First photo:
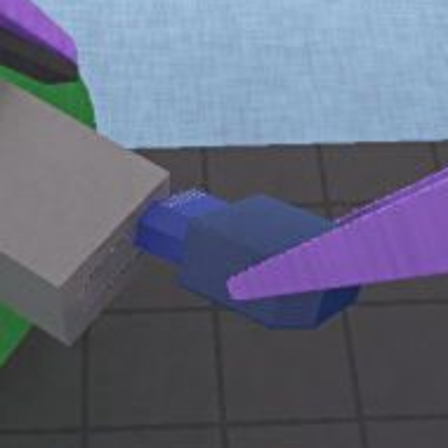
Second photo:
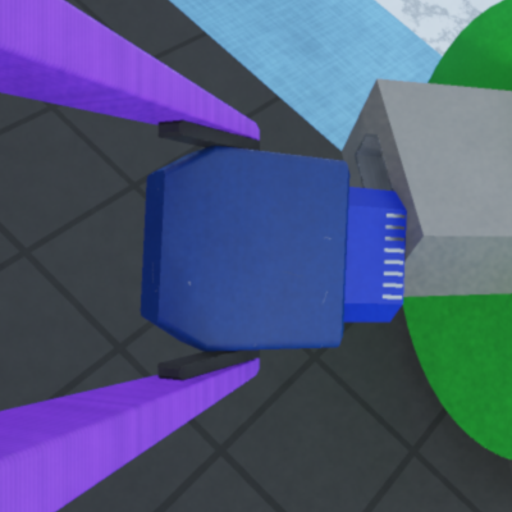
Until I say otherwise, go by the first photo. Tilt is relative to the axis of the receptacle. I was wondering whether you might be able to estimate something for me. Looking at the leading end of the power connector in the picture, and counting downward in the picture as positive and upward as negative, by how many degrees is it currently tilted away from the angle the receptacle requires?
+5.8°
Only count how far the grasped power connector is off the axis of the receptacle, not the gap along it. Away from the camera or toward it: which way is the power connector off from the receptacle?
away
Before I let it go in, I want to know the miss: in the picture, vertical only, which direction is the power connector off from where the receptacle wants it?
Up
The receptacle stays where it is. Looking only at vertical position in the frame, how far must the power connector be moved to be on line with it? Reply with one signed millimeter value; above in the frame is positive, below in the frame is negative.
-12 mm
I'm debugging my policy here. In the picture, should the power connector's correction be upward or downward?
Downward
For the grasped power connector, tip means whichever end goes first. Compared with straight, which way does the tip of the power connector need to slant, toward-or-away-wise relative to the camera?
Toward the camera
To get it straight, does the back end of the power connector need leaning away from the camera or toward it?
Away from the camera
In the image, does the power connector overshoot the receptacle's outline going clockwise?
Yes.
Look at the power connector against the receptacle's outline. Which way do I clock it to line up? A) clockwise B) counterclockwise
B
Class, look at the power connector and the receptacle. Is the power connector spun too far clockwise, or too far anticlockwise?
clockwise
